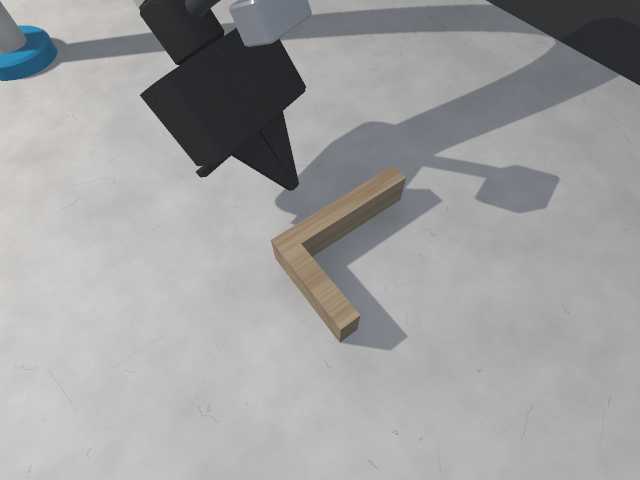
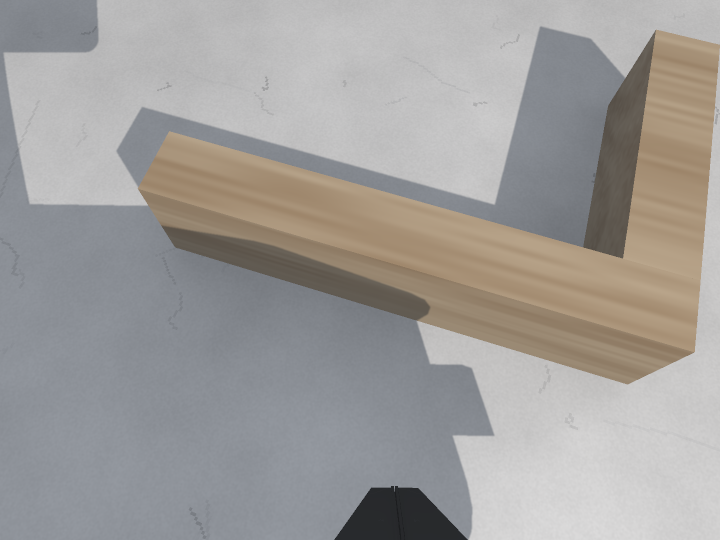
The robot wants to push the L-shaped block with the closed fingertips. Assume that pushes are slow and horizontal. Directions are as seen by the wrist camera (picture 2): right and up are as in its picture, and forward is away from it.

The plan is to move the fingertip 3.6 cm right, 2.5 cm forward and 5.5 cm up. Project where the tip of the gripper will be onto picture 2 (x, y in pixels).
(525, 246)

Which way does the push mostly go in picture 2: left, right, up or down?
up

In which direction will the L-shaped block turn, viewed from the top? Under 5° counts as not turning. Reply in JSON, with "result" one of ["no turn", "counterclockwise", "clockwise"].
{"result": "counterclockwise"}
